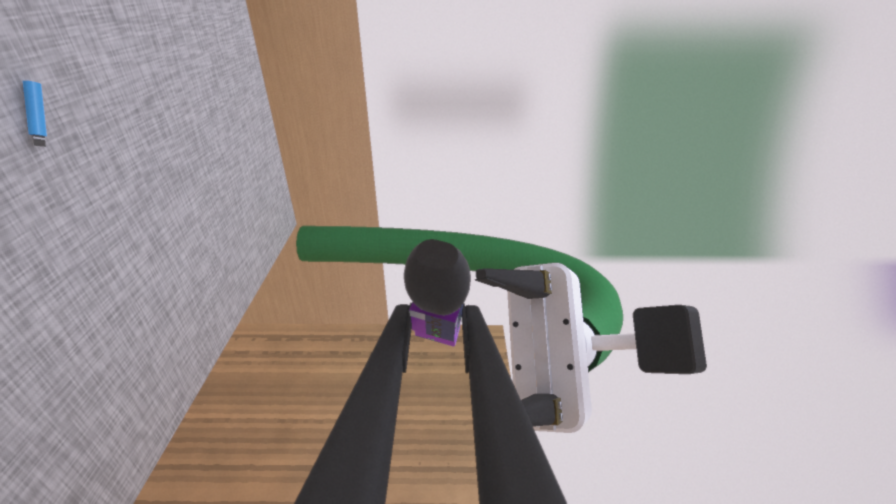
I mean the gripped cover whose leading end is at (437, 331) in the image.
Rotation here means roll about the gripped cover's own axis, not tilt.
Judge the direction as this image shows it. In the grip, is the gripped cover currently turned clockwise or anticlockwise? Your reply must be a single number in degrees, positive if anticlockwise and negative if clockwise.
-16
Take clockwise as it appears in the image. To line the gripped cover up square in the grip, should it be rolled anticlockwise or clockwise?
anticlockwise
